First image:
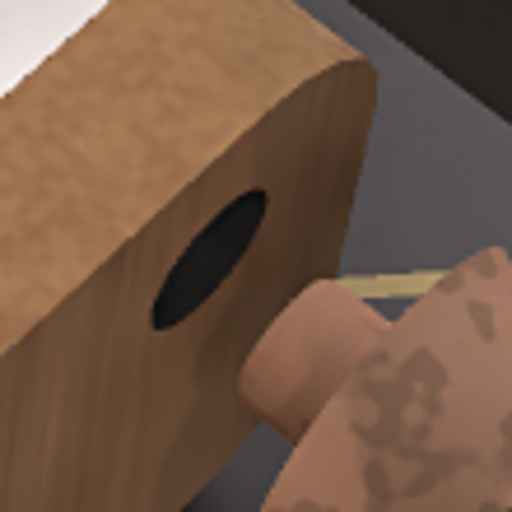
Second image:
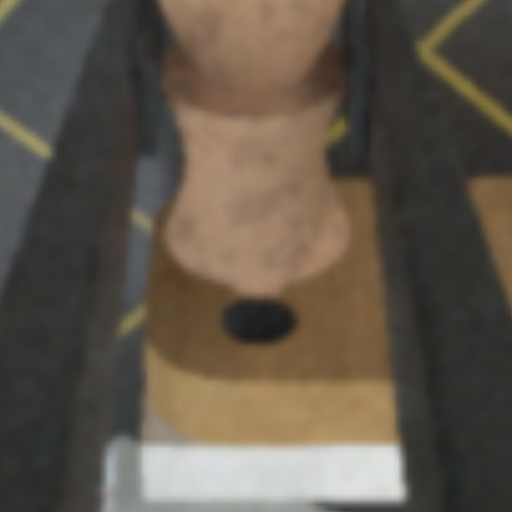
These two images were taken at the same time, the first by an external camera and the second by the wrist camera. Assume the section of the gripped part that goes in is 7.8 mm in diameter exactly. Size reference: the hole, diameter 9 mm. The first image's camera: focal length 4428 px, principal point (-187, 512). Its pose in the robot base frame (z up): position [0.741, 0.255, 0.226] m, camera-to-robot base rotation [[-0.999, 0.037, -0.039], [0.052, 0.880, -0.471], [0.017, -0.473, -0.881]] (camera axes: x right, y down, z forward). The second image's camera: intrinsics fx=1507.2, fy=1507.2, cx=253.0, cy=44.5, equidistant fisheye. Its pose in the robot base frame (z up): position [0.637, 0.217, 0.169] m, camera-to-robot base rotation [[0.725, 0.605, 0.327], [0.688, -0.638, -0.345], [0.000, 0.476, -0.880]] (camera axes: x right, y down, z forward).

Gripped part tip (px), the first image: (283, 338)
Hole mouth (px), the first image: (209, 260)
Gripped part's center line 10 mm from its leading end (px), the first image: (436, 457)
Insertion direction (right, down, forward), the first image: [-0.72, -0.61, 0.31]
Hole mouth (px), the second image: (258, 320)
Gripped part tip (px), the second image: (258, 275)
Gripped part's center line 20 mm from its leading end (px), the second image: (255, 123)
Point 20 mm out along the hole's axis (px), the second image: (259, 174)
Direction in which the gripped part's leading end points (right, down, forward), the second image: [0.02, 0.89, 0.46]
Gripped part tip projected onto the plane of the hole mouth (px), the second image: (258, 311)
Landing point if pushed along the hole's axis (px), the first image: (206, 277)
